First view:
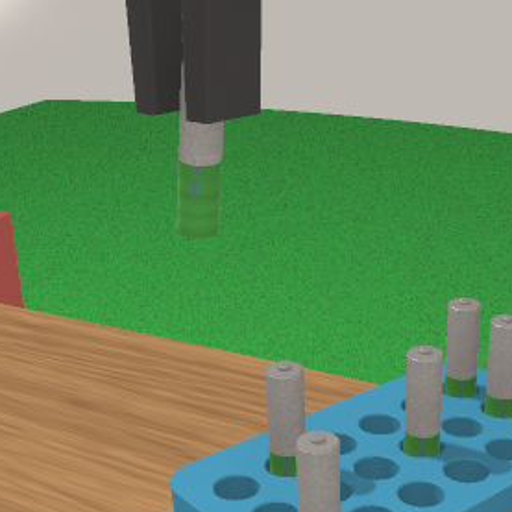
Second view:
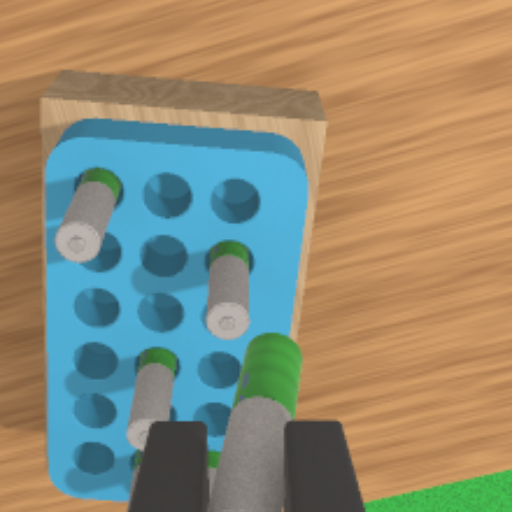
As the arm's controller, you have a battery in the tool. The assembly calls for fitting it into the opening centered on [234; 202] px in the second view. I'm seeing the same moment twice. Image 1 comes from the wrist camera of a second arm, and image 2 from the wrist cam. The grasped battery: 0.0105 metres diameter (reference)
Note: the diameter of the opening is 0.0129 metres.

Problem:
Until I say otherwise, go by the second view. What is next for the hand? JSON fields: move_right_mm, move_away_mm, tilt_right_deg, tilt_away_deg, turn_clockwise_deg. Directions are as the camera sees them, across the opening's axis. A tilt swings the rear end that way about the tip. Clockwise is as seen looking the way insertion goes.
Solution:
{"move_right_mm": -7.6, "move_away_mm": 0.9, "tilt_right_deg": 8, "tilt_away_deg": 0, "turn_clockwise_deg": 0}

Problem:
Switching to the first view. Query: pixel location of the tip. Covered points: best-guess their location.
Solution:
(197, 231)

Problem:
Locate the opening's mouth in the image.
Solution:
(236, 486)

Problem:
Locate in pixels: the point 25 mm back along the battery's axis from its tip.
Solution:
(201, 136)

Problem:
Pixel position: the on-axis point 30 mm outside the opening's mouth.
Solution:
(229, 390)

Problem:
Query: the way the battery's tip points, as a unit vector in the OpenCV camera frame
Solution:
[-0.10, 0.81, 0.58]

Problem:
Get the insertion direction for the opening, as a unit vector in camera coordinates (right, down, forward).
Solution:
[0.01, 0.86, 0.50]

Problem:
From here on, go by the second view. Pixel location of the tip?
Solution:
(274, 355)

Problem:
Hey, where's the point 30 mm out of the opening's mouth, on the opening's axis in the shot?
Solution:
(234, 254)

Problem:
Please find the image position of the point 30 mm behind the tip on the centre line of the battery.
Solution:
(252, 469)

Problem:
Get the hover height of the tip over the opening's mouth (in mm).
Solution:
72.1 mm

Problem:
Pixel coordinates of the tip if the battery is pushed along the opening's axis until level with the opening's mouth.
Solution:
(263, 198)

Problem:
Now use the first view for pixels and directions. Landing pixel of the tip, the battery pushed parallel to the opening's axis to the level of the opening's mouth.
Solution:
(216, 477)

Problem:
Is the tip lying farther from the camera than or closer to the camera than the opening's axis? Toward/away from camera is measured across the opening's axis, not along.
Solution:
farther

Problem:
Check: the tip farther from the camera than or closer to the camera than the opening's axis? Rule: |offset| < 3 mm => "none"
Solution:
farther

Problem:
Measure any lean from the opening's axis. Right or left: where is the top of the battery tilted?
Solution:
right
